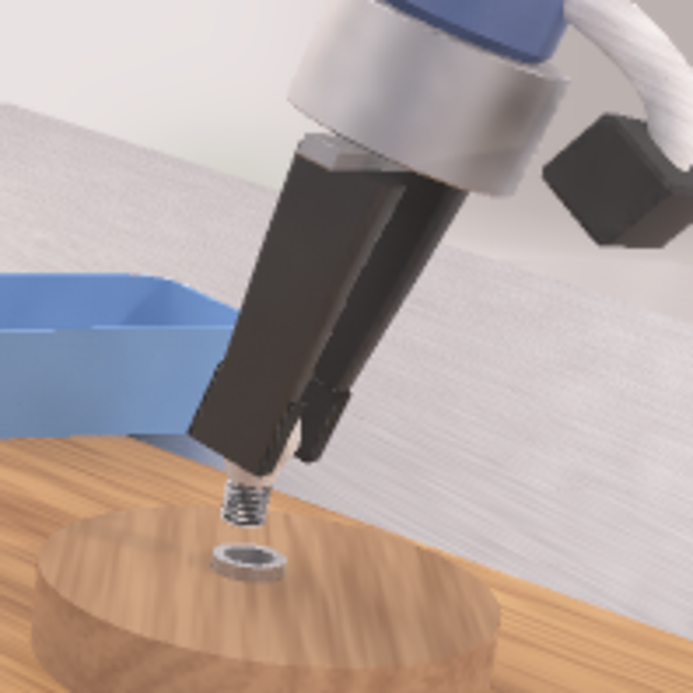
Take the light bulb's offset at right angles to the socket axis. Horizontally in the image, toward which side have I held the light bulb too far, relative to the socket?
The left.
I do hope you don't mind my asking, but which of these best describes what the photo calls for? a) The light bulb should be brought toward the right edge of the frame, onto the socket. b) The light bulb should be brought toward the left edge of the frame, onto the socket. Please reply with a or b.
a
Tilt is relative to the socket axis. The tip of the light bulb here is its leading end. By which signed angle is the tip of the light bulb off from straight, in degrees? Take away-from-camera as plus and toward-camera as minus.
+7.0°
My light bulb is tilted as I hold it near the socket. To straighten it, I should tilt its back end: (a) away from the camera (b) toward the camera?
a
